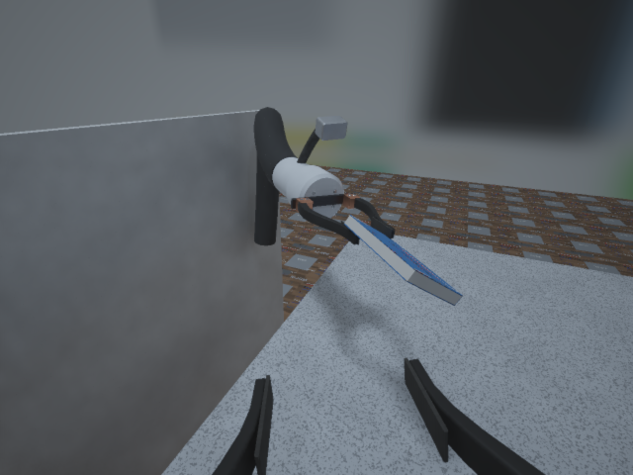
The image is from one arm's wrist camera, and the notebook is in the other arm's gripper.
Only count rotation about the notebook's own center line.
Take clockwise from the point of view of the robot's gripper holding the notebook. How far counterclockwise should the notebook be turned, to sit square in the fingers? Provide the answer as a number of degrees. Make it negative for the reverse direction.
-30.7
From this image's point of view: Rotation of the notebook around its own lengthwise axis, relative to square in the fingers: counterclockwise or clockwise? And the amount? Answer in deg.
clockwise, 30.7°
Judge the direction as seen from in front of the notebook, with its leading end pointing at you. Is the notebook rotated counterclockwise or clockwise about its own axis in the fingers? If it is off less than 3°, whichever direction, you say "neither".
clockwise
